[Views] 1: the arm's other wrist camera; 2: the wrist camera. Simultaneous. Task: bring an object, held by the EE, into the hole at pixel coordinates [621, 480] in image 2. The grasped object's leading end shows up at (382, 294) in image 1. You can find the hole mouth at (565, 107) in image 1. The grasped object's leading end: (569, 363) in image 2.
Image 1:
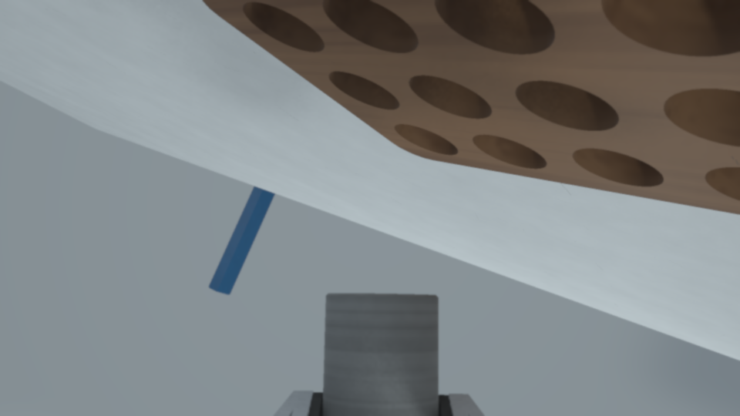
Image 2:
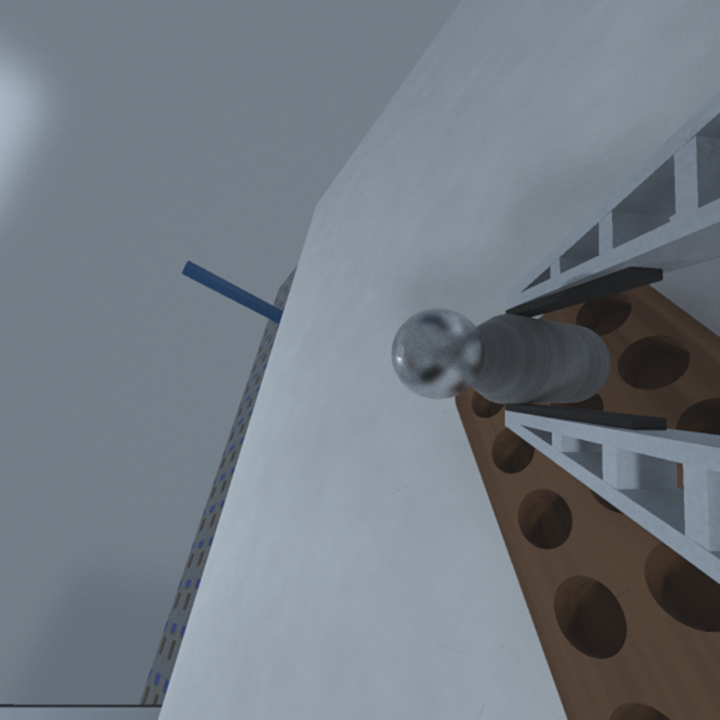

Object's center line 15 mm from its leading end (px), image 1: (380, 375)
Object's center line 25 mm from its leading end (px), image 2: (509, 359)
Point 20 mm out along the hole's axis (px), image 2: (590, 462)
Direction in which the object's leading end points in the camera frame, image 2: [0.87, 0.05, 0.50]
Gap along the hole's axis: 4.98 cm
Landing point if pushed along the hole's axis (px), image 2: (650, 425)
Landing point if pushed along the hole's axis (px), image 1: (478, 61)
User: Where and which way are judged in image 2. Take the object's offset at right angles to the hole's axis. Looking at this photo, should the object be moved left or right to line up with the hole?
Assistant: It should be moved left.
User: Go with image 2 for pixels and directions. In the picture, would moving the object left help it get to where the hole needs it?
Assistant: Yes
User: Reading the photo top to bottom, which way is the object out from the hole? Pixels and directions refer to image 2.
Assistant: Toward the top
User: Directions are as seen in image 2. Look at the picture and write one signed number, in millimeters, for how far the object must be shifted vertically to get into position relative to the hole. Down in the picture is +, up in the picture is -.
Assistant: +13.4 mm
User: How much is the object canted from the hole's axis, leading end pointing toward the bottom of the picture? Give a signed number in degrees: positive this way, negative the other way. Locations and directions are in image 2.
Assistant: -18
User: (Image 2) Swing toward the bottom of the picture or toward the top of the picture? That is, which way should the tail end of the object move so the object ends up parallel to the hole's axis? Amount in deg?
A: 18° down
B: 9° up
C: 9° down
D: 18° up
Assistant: D
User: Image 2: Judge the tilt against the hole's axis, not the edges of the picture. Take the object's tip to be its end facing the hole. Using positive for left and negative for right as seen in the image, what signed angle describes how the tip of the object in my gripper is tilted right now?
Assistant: -12°
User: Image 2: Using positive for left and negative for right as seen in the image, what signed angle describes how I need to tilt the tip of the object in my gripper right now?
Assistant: 12°
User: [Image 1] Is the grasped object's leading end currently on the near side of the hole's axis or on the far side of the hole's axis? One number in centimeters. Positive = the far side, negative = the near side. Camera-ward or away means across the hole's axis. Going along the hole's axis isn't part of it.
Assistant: -0.71
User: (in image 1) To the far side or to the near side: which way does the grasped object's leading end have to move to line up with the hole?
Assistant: Far side
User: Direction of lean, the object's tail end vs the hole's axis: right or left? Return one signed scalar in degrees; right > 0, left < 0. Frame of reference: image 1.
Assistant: 22
